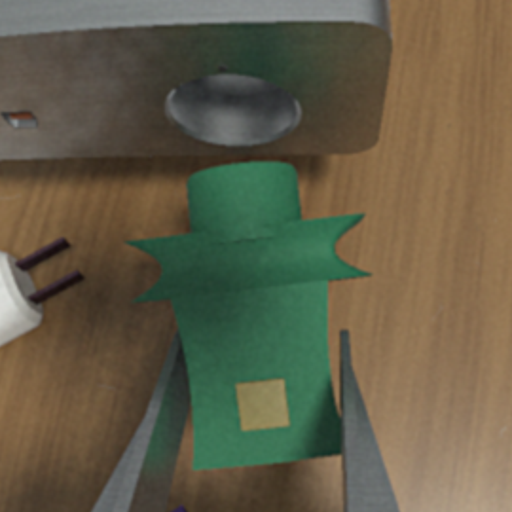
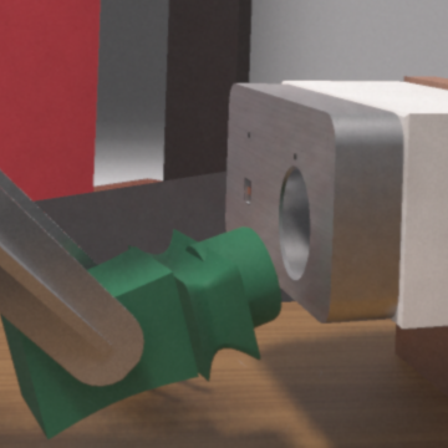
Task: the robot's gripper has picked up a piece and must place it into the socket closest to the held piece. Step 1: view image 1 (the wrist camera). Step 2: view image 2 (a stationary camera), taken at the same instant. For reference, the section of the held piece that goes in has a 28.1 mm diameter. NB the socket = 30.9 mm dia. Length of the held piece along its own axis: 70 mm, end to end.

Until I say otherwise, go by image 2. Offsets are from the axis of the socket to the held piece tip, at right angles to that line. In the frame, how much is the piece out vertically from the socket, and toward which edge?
13.6 mm, toward the bottom edge
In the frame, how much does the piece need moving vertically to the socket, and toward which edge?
13.6 mm, toward the top edge
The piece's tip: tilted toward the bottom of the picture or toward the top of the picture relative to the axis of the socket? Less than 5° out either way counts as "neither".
Up
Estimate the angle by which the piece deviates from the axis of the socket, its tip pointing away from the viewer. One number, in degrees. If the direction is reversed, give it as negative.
4
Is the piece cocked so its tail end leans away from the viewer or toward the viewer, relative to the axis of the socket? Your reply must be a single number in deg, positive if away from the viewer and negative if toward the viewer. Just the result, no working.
-4
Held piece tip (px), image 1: [241, 173]
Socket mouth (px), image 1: [232, 113]
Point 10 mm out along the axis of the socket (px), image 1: [230, 149]
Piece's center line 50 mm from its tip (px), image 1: [263, 373]
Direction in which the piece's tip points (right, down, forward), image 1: [-0.12, -0.99, 0.09]
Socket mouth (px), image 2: [293, 222]
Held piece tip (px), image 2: [261, 271]
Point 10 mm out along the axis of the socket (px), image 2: [260, 223]
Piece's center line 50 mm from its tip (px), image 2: [92, 336]
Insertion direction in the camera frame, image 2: [0.94, 0.03, 0.35]
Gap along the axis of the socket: 9.6 mm
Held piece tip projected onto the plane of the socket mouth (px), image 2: [293, 270]
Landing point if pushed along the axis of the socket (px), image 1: [242, 140]
